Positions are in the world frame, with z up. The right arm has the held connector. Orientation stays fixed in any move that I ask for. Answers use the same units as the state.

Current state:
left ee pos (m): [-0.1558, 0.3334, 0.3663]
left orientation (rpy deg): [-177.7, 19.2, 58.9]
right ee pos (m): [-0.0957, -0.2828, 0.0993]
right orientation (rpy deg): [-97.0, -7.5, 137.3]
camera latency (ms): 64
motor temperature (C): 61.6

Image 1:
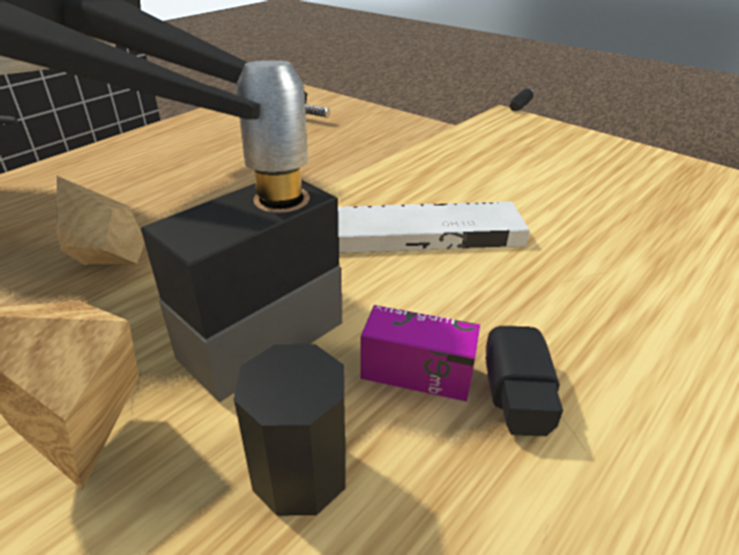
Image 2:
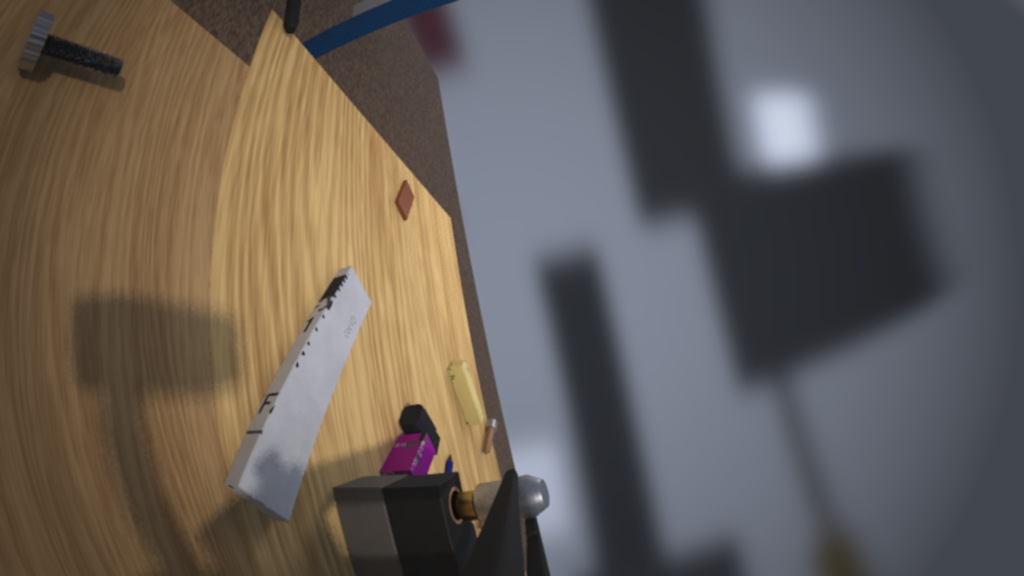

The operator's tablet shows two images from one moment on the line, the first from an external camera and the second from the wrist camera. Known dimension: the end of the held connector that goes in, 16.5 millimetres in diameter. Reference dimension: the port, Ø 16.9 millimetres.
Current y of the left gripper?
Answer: 0.3334
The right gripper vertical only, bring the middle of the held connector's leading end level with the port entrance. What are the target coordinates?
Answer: [-0.0957, -0.2828, 0.0984]
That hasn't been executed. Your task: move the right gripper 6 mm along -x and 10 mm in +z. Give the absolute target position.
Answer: [-0.1017, -0.2828, 0.1093]
